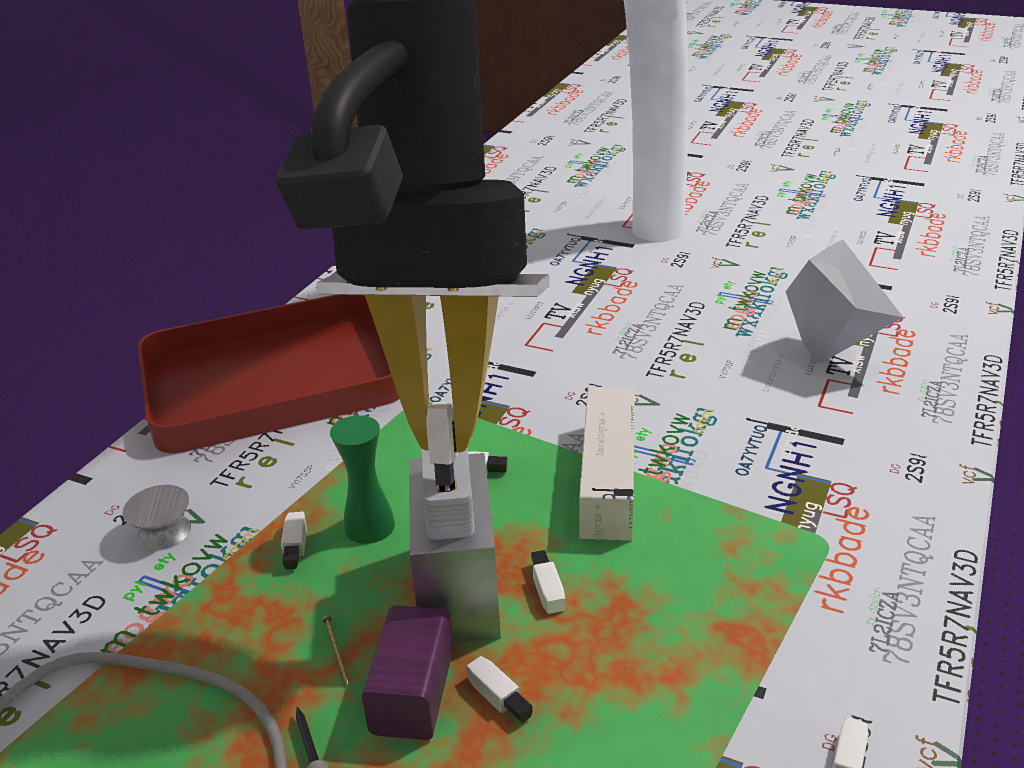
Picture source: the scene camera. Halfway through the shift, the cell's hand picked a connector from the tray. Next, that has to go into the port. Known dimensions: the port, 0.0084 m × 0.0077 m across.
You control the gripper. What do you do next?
Swing the connector's top 17 degrees towards the camera, pivoting on its tip. Turn it 20 degrees counterclockwise, as seen from its top. Move the connector 0.6 mm right. Then slide it straight in.
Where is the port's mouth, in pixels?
[447, 485]
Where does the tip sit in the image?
[445, 482]
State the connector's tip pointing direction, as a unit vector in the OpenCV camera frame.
[0.05, 0.95, 0.30]
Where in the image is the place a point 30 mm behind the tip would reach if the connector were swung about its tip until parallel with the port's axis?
[440, 433]
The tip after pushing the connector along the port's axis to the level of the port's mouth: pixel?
[445, 485]
